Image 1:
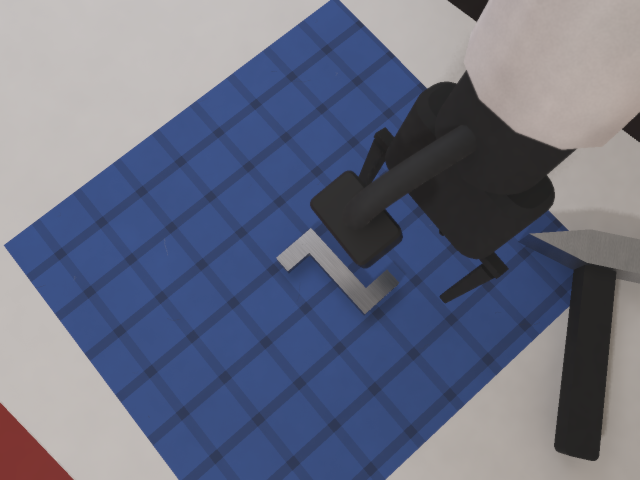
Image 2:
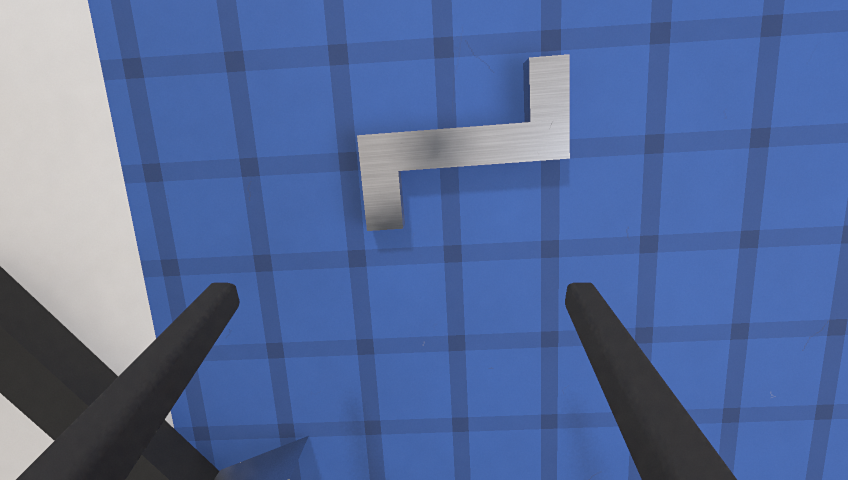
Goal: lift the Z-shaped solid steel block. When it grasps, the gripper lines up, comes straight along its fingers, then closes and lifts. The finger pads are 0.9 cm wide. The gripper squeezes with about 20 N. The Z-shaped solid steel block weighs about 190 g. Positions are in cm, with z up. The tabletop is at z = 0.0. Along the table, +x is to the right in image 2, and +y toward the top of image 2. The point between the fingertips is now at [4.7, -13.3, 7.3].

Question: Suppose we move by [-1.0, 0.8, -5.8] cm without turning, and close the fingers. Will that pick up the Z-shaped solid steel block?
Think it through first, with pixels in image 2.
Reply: Open fingertips: [274, 227] and [499, 226]
Their height above the table: 1.5 cm
Way in: clear.
Between the pads: nothing. They close 0.3 cm short of it.
Answer: No.
